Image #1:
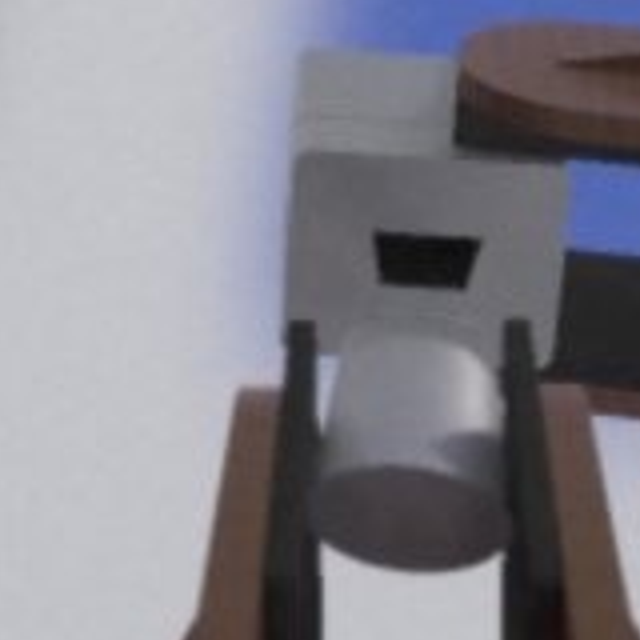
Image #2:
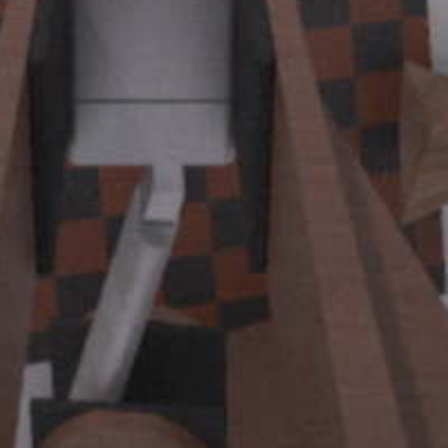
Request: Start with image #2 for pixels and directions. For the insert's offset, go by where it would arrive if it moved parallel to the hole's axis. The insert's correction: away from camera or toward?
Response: Toward the camera.
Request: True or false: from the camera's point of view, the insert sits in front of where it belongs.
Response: False
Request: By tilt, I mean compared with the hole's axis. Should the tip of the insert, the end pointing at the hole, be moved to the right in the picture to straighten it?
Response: No
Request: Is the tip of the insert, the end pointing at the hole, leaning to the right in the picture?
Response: Yes
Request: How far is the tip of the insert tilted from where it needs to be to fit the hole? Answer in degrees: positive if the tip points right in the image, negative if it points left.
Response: +14.8°
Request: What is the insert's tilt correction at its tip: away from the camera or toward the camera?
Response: The tip needs 5.1° away from the camera.
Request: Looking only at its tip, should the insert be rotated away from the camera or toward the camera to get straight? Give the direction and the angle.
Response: Away from the camera, 5.1°
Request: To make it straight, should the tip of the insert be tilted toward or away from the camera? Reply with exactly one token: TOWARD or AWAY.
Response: AWAY
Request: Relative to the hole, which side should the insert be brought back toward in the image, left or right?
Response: Left
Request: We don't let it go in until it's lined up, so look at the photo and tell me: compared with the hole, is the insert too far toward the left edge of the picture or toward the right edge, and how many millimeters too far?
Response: Toward the right edge, 2 mm
